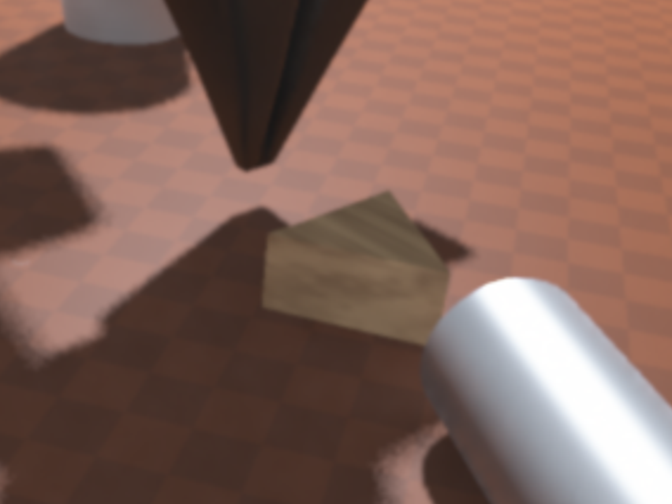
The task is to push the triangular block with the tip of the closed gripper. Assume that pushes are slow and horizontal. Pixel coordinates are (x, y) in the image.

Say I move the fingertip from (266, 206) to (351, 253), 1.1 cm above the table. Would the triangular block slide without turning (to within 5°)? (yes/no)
yes
